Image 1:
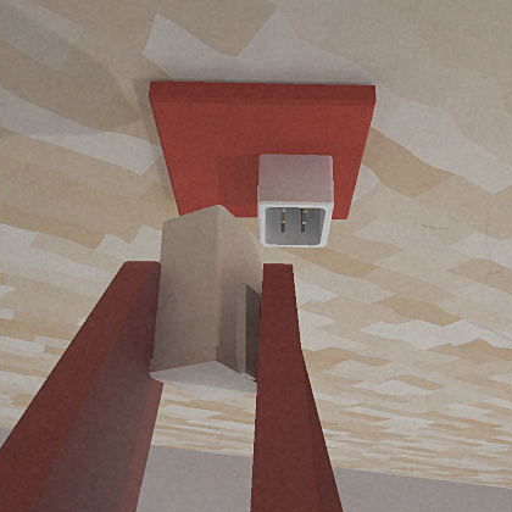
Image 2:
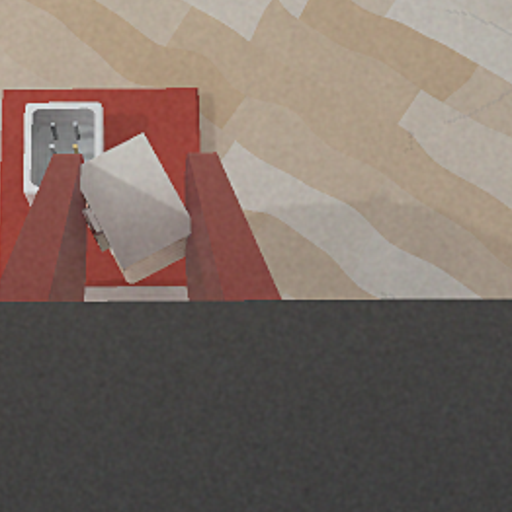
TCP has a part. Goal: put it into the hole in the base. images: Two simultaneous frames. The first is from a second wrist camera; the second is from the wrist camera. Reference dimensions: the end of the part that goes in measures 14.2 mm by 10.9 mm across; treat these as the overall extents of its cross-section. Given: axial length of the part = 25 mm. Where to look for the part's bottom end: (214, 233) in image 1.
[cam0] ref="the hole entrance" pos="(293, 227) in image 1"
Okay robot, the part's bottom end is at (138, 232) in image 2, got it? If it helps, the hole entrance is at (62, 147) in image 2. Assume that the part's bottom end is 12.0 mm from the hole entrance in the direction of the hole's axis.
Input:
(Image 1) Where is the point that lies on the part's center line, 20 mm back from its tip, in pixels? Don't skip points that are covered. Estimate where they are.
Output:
(211, 352)
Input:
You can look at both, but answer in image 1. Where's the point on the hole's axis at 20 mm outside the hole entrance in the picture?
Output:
(293, 323)
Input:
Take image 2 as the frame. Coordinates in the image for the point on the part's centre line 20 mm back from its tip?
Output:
(134, 206)
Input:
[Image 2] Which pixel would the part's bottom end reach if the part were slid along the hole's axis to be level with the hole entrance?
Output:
(138, 246)
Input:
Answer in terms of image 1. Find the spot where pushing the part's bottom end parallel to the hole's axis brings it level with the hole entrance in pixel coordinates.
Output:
(218, 170)
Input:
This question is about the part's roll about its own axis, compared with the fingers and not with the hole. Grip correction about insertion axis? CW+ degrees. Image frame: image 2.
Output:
+27.2°
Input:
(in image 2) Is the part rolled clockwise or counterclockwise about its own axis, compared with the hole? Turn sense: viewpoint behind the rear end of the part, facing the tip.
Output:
counterclockwise
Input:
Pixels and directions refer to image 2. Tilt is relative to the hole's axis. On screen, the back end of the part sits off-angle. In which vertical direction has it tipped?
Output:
Down
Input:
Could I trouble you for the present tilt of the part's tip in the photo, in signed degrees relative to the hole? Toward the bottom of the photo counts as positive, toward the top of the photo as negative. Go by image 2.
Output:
-2.1°
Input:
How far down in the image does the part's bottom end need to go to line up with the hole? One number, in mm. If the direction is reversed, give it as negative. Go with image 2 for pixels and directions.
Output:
-18.3
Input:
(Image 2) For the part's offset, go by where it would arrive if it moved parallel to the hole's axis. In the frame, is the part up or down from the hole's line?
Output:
It's down from the line in the frame.
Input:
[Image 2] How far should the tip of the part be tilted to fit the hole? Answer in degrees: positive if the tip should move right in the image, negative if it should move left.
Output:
-1.8°
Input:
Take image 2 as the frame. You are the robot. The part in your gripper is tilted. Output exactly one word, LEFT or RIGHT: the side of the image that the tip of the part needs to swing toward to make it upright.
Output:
LEFT
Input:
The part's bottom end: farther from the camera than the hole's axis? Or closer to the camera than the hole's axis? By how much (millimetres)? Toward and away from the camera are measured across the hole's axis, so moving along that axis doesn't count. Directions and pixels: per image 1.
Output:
closer, 18.0 mm
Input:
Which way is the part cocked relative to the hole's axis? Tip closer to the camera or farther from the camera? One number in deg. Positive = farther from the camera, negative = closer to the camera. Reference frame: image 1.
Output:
2.1
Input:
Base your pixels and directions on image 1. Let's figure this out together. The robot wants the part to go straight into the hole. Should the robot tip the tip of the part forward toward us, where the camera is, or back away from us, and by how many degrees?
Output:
Forward toward us, 2.1 degrees.
